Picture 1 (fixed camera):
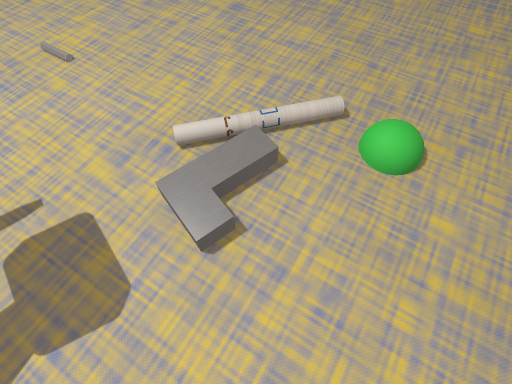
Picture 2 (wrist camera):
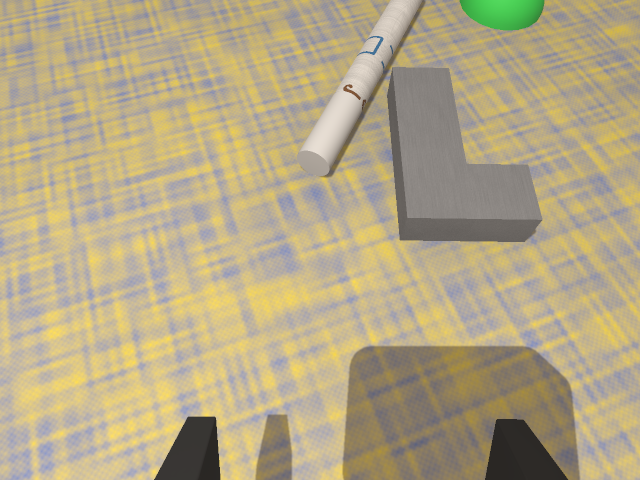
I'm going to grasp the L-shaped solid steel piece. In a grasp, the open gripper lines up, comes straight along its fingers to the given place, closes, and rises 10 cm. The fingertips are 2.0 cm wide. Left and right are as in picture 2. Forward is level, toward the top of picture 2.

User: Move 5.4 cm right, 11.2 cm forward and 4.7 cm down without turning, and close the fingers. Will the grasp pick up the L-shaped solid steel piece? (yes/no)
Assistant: yes

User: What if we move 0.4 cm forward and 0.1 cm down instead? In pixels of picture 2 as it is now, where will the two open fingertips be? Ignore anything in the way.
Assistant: [221, 433] and [485, 435]

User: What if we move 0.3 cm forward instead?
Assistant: [220, 437] and [487, 440]
